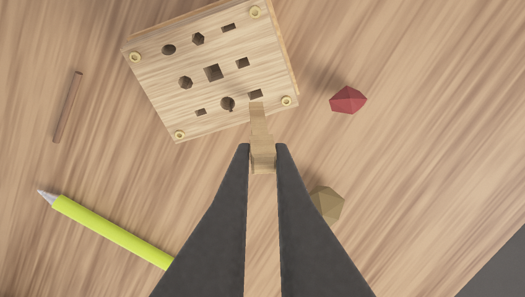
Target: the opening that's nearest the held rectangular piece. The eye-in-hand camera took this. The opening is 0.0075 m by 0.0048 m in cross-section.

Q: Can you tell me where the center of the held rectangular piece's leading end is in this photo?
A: (255, 105)

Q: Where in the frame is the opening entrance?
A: (255, 94)

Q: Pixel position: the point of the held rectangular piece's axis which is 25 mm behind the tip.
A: (259, 130)

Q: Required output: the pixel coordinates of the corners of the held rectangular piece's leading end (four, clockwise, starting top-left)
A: (248, 101), (262, 101), (262, 108), (249, 109)

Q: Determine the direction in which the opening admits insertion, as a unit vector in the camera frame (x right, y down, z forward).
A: [0.00, -0.56, 0.83]

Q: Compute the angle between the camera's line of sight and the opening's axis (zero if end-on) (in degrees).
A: 26°

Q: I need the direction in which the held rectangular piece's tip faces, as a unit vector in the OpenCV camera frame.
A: [-0.08, -0.56, 0.82]

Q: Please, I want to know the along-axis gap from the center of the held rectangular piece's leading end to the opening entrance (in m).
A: 0.007 m

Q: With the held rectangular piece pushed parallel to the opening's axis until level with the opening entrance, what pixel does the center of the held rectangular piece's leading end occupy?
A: (255, 99)

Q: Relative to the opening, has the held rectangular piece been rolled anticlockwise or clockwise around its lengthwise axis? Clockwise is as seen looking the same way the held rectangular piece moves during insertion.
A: Clockwise

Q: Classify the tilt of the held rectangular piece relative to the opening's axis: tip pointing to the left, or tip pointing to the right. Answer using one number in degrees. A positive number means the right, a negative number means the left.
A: -5

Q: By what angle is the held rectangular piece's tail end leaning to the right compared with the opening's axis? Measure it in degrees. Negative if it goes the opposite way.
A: 5

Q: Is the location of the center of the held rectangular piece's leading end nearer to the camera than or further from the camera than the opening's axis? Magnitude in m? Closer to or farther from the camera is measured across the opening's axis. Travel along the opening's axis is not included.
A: Further, 0.003 m

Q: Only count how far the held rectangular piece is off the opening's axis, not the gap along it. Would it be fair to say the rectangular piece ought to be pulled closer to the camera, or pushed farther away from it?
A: pulled

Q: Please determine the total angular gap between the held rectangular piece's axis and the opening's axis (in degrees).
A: 5°
